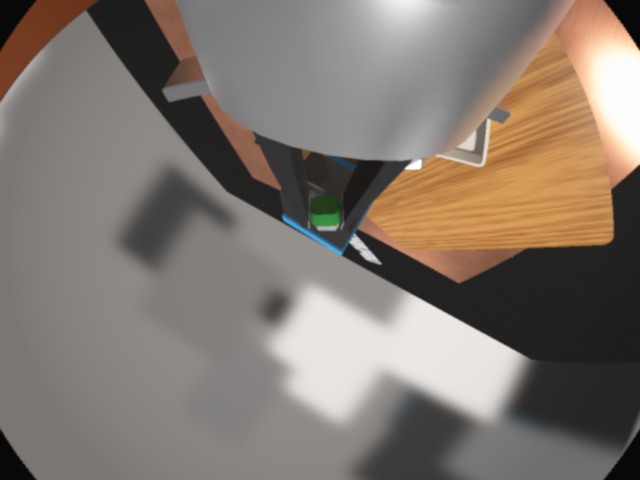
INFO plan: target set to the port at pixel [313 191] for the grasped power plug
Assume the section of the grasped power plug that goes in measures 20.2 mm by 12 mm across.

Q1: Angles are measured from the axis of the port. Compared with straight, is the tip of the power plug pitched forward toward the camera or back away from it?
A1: The tip is pitched forward toward the camera.

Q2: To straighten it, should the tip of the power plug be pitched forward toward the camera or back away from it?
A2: The tip should be pitched back away from the camera.

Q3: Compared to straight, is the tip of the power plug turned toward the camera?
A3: Yes

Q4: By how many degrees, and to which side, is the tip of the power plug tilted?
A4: 8° to the right

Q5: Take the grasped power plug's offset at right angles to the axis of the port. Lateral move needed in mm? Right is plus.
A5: -15.0 mm

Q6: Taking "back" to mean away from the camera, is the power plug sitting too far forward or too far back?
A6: too far forward

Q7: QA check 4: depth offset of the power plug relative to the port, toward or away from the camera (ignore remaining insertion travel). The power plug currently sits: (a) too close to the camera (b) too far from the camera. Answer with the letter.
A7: a

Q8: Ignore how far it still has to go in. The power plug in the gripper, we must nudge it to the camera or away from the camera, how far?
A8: Away from the camera, 33.5 mm.

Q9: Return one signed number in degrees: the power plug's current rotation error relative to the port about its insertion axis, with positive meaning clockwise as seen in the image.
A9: -31
